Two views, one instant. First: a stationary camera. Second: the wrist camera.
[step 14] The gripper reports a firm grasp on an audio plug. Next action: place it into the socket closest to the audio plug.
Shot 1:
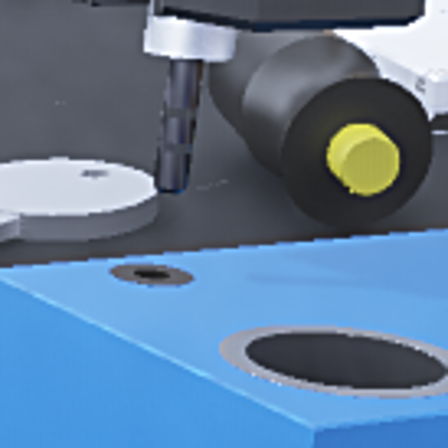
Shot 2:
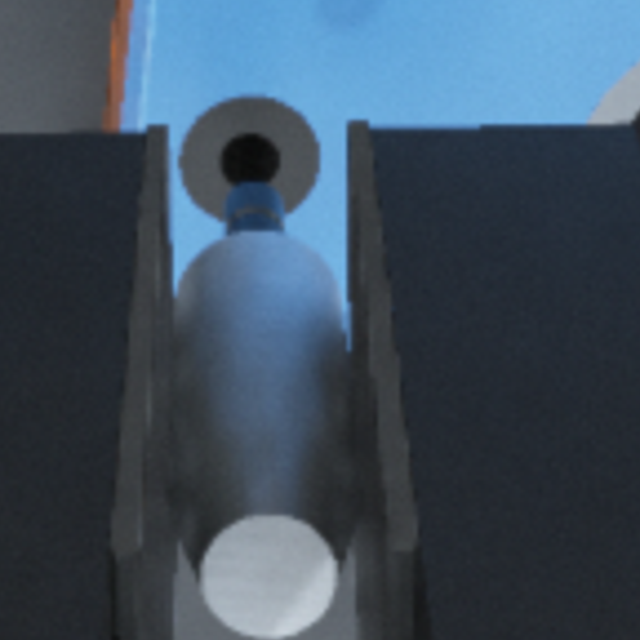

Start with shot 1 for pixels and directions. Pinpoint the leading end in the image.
[169, 191]

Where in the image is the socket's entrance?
[151, 274]

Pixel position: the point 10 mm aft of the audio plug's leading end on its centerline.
[182, 93]

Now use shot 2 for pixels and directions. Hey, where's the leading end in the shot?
[253, 205]

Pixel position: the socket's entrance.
[249, 161]

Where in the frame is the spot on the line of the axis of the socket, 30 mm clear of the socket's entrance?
[287, 418]

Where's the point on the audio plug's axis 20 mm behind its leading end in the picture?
[259, 360]

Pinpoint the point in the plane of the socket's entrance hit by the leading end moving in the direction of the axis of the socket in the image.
[244, 142]

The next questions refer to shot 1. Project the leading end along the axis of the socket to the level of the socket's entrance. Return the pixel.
[158, 272]

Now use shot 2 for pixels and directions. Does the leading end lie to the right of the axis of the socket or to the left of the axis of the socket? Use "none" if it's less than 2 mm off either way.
none

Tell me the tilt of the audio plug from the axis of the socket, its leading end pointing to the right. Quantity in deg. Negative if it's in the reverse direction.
2

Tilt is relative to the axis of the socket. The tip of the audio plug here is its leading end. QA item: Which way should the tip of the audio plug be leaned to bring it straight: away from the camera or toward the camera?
The tip should be leaned 4° toward the camera.

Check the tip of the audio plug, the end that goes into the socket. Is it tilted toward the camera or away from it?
Away from it

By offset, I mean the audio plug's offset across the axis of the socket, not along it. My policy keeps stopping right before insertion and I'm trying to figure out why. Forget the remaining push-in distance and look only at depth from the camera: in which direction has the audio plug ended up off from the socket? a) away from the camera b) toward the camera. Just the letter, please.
b

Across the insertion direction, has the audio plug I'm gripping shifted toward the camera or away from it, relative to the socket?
It has shifted toward the camera.
